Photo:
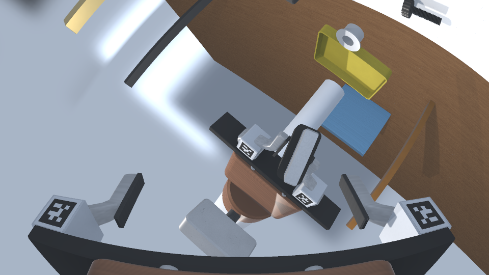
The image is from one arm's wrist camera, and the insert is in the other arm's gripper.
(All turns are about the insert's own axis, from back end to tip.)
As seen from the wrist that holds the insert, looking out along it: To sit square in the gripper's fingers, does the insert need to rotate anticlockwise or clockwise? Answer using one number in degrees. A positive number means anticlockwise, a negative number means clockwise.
+17
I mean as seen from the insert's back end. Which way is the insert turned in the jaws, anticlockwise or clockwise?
clockwise
